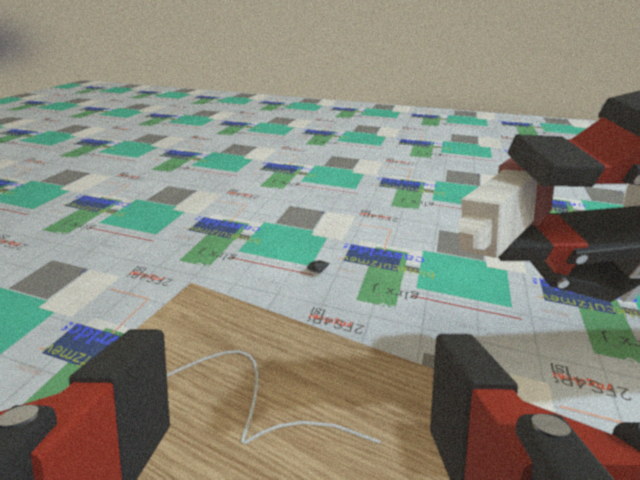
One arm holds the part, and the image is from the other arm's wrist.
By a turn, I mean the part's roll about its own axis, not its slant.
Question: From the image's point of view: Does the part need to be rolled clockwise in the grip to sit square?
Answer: yes

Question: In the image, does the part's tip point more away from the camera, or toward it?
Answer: toward

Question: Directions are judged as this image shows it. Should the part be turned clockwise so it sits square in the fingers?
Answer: yes

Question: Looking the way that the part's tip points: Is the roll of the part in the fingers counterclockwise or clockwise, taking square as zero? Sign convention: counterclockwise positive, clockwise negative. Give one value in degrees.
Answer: -20

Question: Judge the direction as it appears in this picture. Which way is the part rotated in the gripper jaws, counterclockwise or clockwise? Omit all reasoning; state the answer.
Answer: counterclockwise
